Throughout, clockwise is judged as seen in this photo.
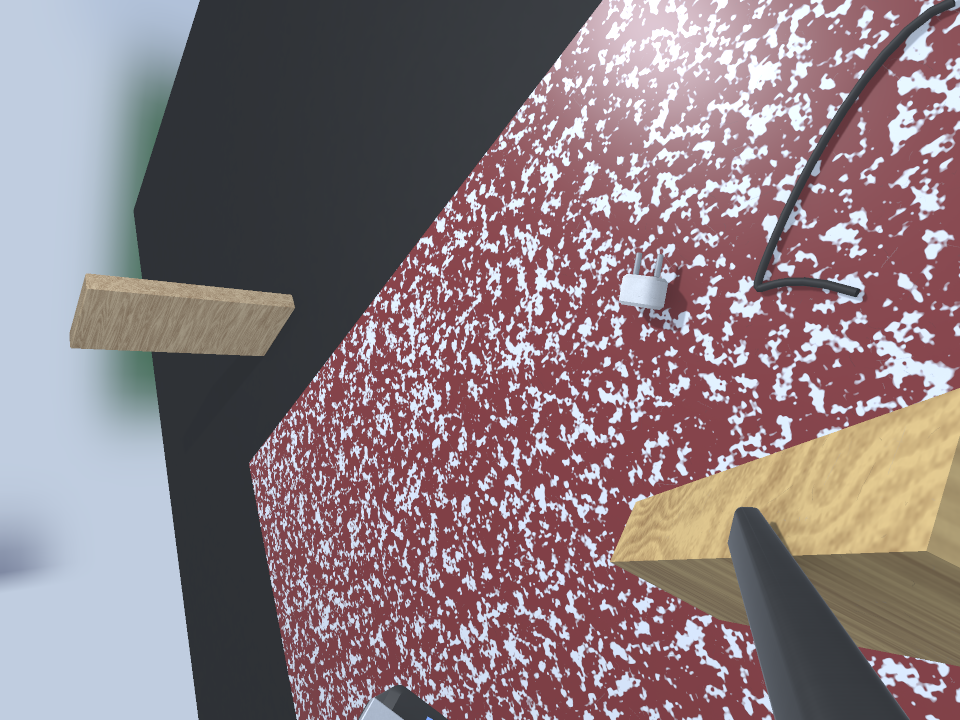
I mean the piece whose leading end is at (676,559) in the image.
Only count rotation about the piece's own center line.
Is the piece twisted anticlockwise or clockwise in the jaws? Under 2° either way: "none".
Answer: clockwise
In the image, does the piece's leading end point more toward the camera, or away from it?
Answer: away
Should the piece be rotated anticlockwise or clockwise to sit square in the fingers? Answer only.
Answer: anticlockwise
